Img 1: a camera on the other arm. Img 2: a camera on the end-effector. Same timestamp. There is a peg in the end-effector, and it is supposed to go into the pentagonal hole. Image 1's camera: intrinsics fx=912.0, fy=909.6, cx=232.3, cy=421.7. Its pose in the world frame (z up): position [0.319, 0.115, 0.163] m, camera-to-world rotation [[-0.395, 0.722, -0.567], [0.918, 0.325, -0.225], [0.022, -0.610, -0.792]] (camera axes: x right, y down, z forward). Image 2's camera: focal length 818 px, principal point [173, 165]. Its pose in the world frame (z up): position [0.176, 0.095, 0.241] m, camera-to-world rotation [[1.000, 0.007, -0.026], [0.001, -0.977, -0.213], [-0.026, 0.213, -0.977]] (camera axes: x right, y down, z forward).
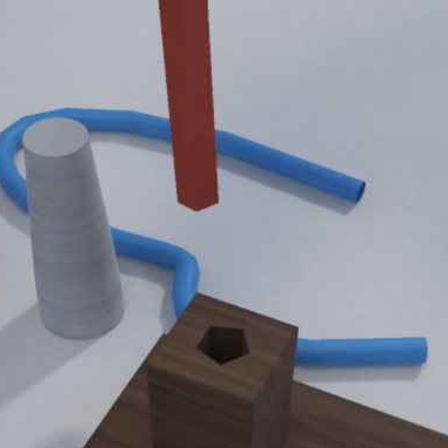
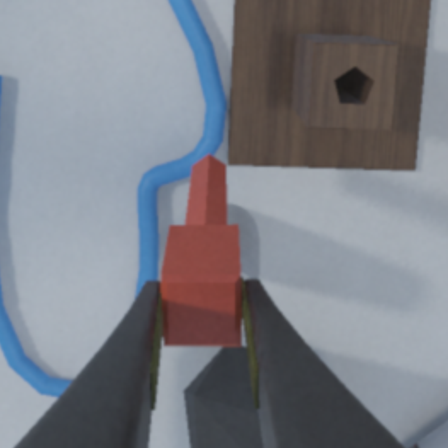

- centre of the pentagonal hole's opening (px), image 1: [224, 344]
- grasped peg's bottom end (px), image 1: [198, 198]
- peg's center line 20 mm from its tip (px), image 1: [192, 111]
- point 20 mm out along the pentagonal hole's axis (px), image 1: [225, 262]
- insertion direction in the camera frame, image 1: [-0.02, 0.61, 0.79]
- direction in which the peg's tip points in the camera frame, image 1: [0.03, 0.66, 0.75]
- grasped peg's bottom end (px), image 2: [209, 170]
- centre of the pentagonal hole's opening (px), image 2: [353, 87]
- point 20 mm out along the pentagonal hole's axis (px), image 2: [370, 97]
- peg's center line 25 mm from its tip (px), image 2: [207, 203]
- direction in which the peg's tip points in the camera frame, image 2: [0.06, -0.28, 0.96]
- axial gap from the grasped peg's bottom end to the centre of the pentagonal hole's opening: 0.5 mm
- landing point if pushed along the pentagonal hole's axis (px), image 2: [209, 170]
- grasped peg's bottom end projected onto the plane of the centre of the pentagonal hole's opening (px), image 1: [198, 200]
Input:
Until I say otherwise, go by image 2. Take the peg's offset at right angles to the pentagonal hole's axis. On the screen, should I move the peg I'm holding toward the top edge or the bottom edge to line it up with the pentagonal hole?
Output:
top
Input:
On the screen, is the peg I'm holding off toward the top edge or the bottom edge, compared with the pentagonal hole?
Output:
bottom
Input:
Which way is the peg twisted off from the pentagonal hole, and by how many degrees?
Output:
Counterclockwise, 3°
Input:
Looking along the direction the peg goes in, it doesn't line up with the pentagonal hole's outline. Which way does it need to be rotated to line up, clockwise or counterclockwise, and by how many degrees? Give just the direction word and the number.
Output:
clockwise 3
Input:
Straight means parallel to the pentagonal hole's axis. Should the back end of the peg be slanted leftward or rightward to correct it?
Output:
It should be slanted rightward.
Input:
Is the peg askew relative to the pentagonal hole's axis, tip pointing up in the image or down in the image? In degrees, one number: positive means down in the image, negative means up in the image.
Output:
-4
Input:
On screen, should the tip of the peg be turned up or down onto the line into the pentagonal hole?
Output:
down
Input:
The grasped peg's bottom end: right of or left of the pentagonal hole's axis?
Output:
left
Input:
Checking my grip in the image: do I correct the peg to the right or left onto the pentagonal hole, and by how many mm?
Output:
Right, 35.1 mm
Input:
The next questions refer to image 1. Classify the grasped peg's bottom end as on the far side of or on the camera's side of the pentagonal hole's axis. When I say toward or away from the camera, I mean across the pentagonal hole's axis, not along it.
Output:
far side
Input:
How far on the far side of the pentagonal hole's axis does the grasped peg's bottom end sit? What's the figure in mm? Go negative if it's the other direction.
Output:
+40.7
